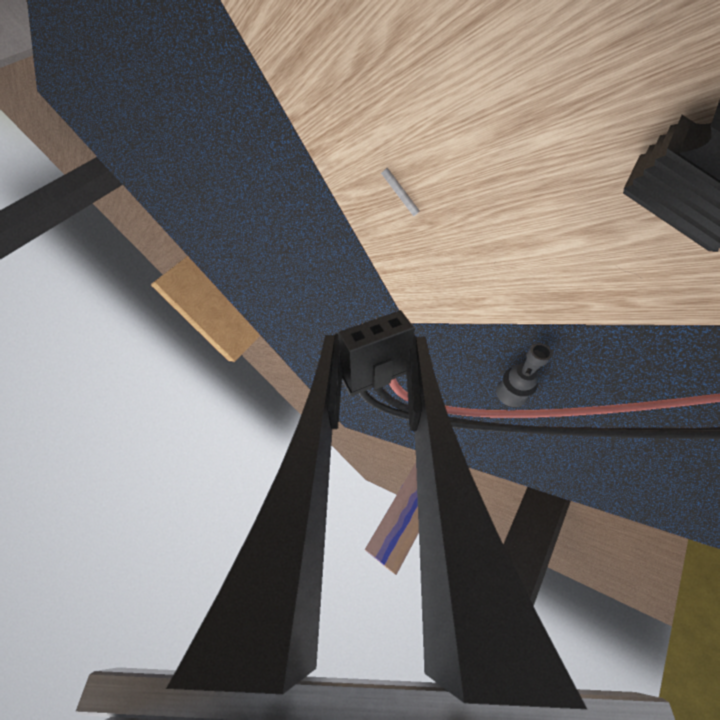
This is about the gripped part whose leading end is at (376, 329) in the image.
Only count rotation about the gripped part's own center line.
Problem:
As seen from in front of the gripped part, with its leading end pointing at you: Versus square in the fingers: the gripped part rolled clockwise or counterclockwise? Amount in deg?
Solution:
27° counterclockwise
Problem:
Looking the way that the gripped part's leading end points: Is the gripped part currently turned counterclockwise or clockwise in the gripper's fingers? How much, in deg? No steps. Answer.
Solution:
27° clockwise
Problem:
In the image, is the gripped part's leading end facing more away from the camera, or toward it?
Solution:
toward
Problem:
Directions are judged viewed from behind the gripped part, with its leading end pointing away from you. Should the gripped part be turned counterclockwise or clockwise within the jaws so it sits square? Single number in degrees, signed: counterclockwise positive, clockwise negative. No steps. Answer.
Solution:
27
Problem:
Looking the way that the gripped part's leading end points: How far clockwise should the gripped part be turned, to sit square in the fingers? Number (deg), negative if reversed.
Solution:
-27
